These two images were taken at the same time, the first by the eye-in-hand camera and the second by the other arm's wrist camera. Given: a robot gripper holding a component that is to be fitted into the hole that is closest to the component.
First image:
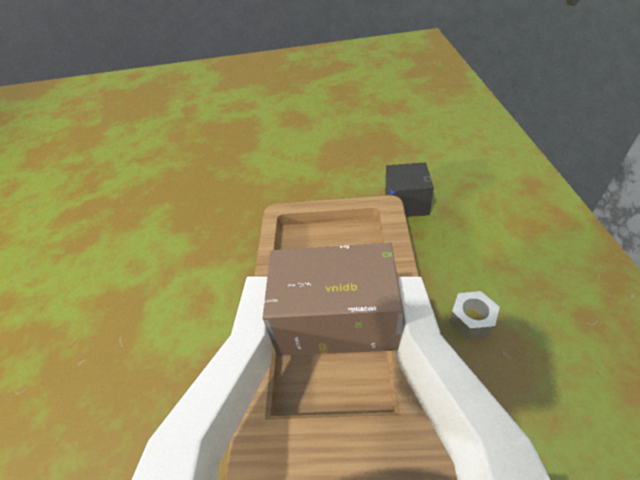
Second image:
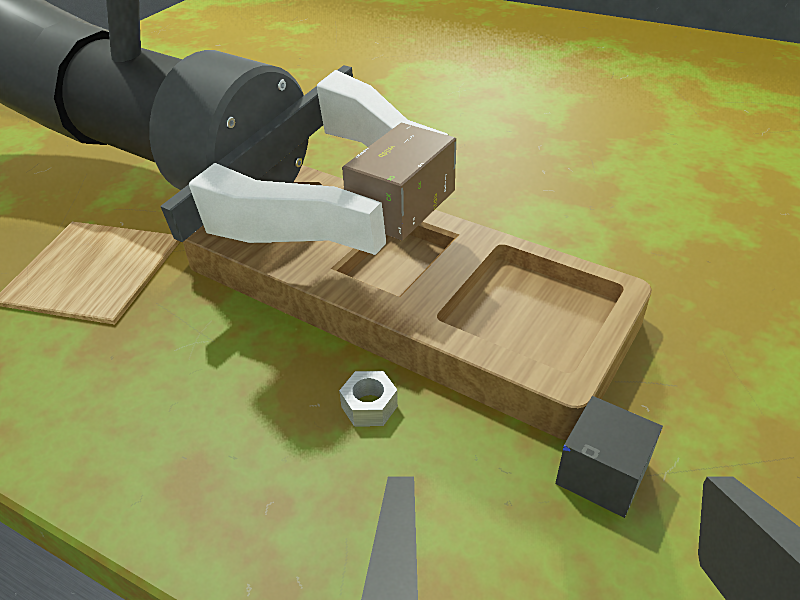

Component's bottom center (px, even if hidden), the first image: (336, 319)
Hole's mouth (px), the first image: (330, 370)
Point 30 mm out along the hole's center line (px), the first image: (324, 334)
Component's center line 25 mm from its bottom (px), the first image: (331, 278)
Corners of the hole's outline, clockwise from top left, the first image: (276, 336), (384, 331), (395, 410), (269, 414)
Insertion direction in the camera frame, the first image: [0.10, 0.68, 0.73]
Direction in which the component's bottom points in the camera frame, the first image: [0.10, 0.68, 0.73]
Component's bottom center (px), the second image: (402, 206)
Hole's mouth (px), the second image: (396, 251)
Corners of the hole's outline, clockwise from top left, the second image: (335, 267), (395, 214), (454, 235), (399, 293)
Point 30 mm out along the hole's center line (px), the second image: (395, 195)
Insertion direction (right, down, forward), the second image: [0.02, 0.75, 0.67]
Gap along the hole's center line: 29.1 mm
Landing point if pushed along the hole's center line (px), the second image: (403, 260)
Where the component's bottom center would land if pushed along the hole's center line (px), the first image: (340, 355)
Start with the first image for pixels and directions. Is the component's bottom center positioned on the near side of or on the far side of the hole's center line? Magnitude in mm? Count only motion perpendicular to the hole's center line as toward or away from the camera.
Far side, 5.9 mm
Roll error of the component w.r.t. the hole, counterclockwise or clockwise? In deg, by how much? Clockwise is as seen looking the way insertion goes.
0 degrees
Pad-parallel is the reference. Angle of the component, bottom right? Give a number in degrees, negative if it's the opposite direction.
6
